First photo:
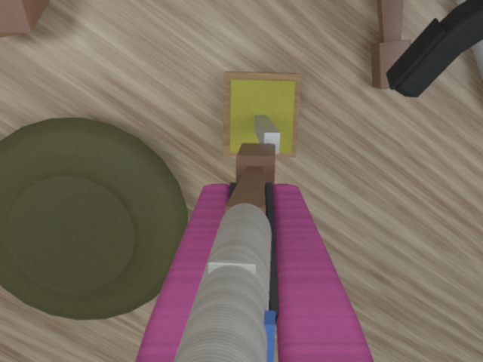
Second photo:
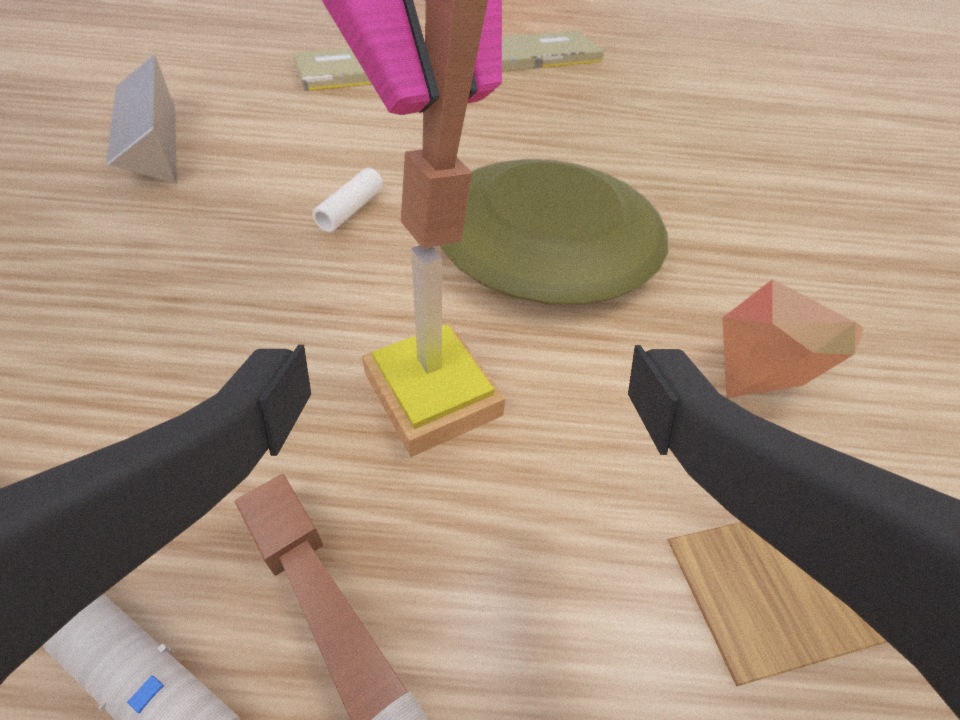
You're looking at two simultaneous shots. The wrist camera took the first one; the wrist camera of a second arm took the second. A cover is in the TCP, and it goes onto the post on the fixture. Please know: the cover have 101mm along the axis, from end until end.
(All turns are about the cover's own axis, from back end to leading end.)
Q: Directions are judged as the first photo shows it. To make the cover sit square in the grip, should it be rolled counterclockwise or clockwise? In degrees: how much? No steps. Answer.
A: 0.0 degrees
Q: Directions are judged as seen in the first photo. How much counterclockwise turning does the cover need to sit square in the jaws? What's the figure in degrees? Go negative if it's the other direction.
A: 0.0
